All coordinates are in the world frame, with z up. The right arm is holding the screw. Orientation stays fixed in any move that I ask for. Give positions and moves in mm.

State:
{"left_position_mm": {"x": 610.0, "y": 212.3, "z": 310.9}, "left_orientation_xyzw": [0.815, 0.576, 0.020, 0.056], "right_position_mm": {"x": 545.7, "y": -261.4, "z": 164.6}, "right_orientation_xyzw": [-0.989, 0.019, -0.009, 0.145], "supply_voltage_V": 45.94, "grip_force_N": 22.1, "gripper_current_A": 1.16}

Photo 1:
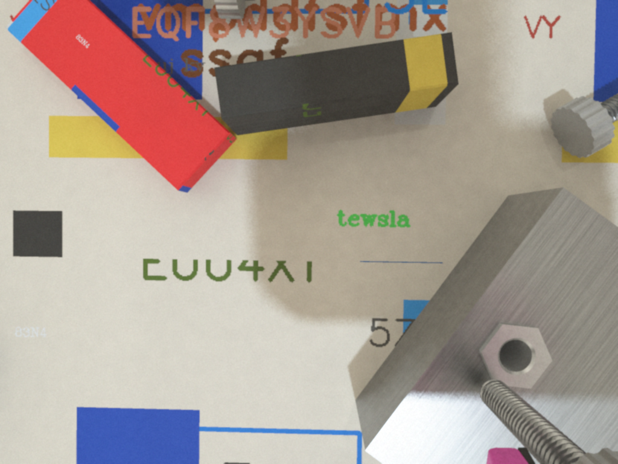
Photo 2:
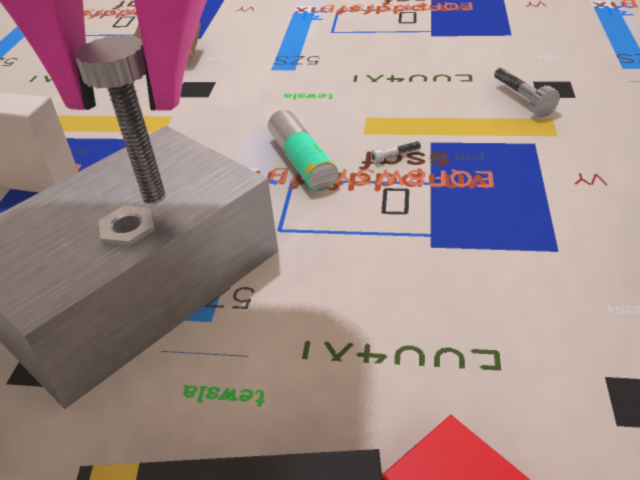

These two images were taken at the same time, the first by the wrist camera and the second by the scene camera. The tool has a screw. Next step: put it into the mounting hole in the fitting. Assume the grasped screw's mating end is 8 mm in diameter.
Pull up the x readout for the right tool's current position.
545.7 mm

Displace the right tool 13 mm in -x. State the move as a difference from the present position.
{"x": -13.0, "y": 0.0, "z": 0.0}
